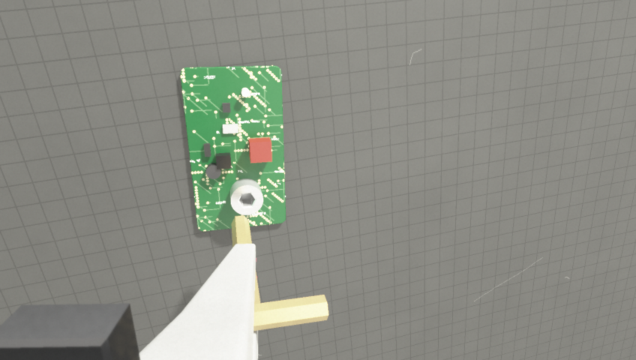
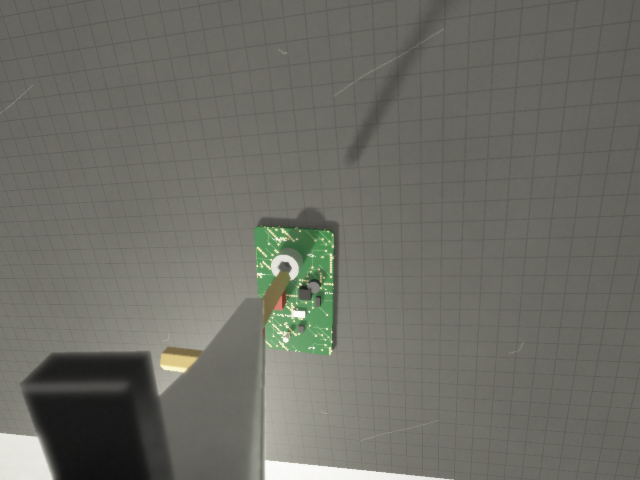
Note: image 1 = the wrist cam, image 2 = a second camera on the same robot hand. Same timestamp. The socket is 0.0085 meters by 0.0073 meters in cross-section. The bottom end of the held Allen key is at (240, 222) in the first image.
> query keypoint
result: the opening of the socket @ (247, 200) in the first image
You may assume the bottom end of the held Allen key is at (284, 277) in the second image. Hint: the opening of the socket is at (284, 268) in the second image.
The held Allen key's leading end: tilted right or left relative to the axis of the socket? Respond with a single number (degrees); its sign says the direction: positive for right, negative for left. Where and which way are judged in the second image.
-1
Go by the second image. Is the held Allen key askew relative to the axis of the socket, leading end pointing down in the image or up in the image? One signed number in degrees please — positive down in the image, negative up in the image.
0
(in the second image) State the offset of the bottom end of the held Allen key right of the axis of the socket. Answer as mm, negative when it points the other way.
4.8
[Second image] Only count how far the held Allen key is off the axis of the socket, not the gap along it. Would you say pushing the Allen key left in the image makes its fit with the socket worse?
No
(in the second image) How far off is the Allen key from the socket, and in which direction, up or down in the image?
3.3 mm up
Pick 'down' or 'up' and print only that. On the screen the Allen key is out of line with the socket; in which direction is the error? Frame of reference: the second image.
up
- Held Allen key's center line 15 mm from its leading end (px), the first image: (241, 236)
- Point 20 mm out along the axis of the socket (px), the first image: (250, 216)
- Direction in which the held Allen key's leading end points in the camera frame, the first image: [-0.22, -0.33, 0.92]
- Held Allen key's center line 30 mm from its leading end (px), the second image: (266, 306)
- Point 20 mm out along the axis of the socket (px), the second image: (274, 283)
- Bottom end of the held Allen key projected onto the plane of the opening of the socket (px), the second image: (292, 263)
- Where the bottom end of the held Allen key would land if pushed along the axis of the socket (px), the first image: (238, 207)
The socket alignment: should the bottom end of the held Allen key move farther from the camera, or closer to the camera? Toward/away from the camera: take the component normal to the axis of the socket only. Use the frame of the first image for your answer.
Closer
